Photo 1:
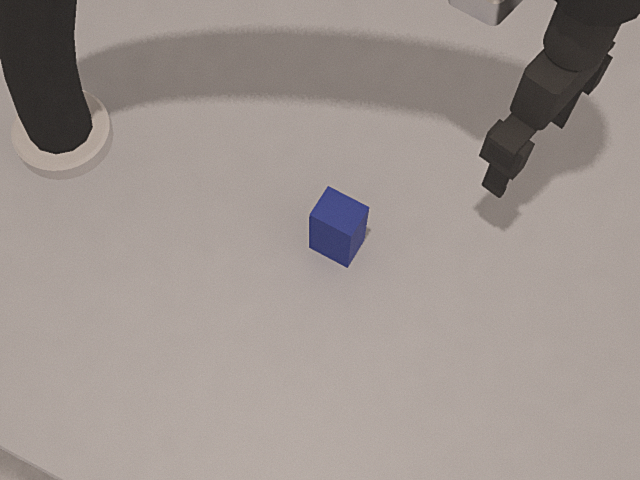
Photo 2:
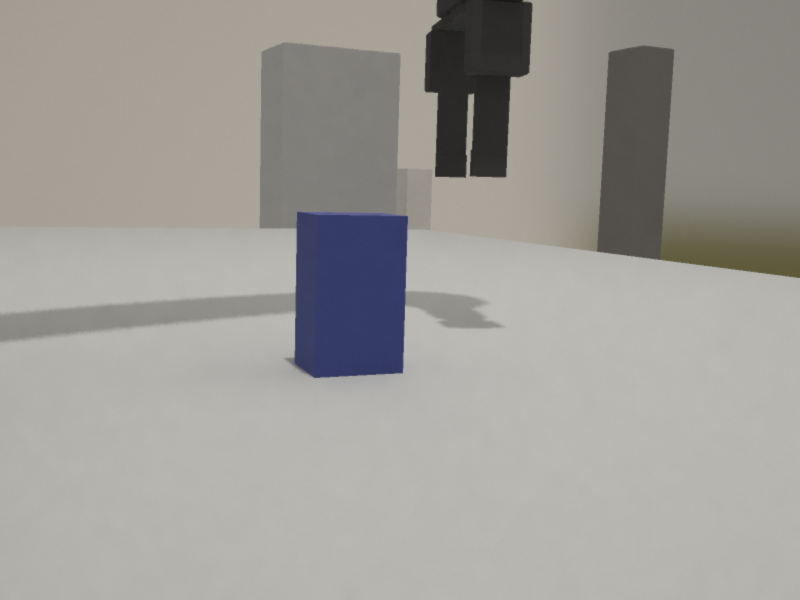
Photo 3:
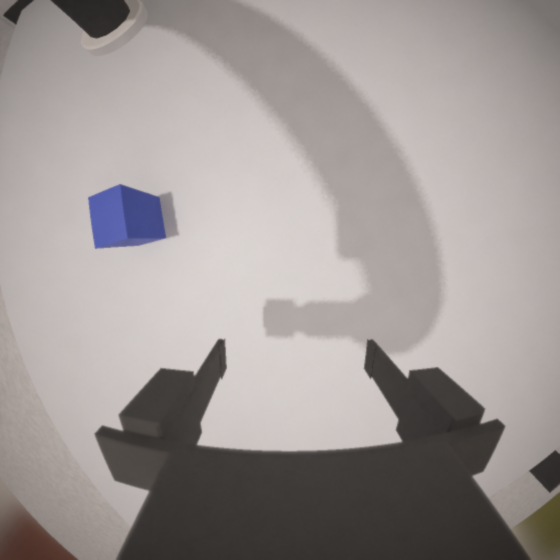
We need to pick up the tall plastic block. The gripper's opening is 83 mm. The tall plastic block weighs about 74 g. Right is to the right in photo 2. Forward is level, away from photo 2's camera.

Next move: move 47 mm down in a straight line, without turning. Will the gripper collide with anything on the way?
No
